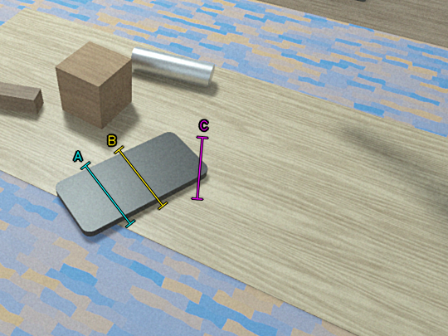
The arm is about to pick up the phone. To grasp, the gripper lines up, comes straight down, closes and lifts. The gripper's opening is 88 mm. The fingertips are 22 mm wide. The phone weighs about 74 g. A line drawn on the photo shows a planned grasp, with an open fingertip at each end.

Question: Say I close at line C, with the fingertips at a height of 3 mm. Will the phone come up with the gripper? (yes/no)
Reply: no
